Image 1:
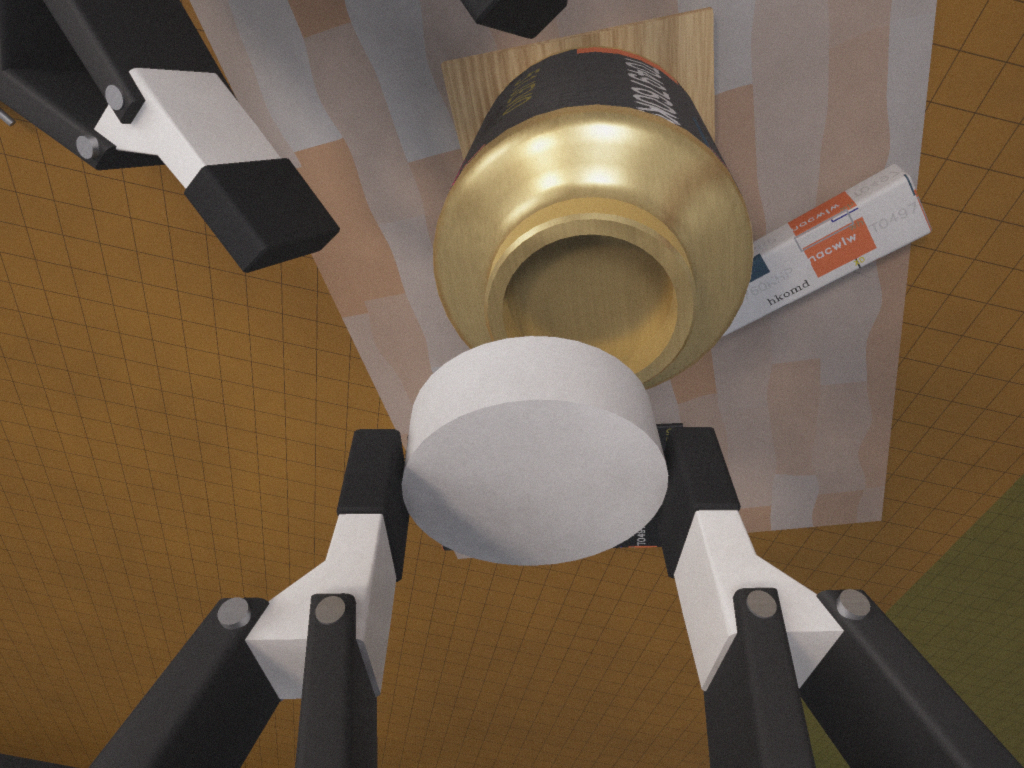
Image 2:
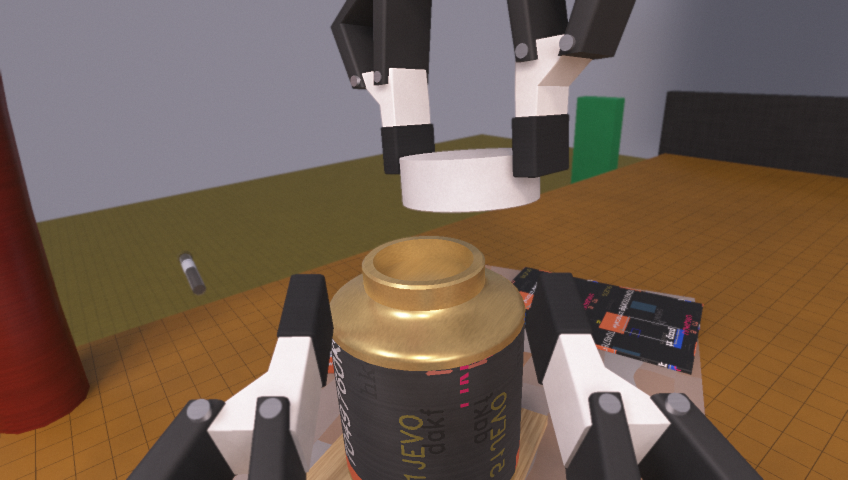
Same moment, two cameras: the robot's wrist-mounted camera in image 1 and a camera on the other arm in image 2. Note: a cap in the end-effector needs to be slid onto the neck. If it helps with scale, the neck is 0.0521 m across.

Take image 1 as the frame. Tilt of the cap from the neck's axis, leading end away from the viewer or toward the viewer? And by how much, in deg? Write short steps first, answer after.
If it were straight, the cap would be seen about 41° from end-on
It's seen about 47° from end-on
Its tail end leans 47 - 41 = 6° away from the viewer, so its leading end points toward the viewer
Answer: 6° toward
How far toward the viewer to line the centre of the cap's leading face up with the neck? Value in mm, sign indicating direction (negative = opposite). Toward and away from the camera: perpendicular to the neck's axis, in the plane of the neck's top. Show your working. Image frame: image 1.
Image 1: leading end at [531, 429], neck at [588, 315]
Image 2: leading end at [470, 199], neck at [423, 257]
Let g be the gap along the axis, d the offset away from image 1's camera, and s the offset to the right in image 1
s ≈ -12.0 mm
In image 1 it looks 26.2 mm out along the axis: 0.51 g + 0.86 d + 0.06 s = 26.2
In image 2 it looks 23.2 mm out along the axis: 0.91 g + 0.31 d + 0.28 s = 23.2
Solving: g = 23.2 mm, d = 17.5 mm
Answer: 17.5
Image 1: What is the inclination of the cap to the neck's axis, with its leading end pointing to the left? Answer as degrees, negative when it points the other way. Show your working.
Leading end at [531, 429]
10 mm back along its center line: [533, 462]
If it were straight, that would be at [528, 458]
The difference has a component of 5.2 px to the right
At about 4.51 px/mm, that's 5.2 / 4.51 = 1.2 mm
Its tail end leans asin(1.2 / 10) = 7° that way, so its leading end points to the left
Answer: 7
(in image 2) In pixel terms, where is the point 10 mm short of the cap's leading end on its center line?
[469, 175]
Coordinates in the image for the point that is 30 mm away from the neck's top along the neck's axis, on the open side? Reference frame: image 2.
[419, 189]
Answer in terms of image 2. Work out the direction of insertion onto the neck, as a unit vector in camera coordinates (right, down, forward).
[0.05, 0.93, 0.37]
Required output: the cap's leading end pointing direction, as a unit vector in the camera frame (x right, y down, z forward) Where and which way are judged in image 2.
[0.07, 0.97, 0.23]
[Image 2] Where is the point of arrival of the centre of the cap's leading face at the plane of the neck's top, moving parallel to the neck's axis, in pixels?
[470, 250]
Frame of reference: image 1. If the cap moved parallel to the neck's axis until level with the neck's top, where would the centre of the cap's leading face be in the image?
[537, 371]
